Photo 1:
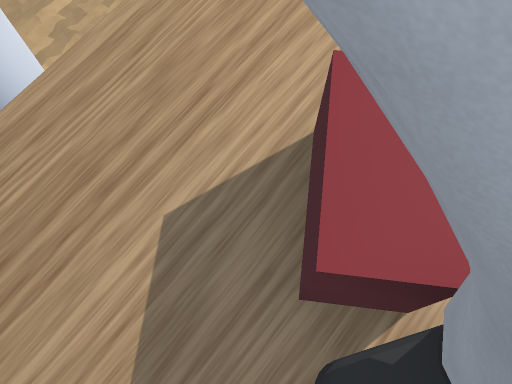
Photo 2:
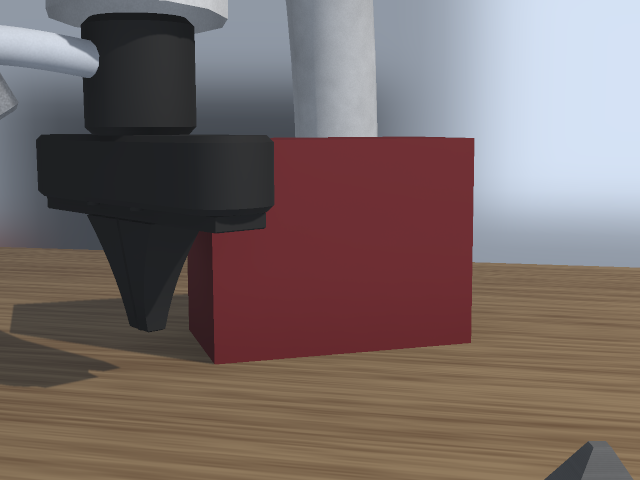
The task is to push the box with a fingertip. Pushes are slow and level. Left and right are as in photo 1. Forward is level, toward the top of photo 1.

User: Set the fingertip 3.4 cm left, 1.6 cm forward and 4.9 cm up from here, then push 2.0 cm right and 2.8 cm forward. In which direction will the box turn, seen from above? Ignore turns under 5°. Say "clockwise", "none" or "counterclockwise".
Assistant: counterclockwise
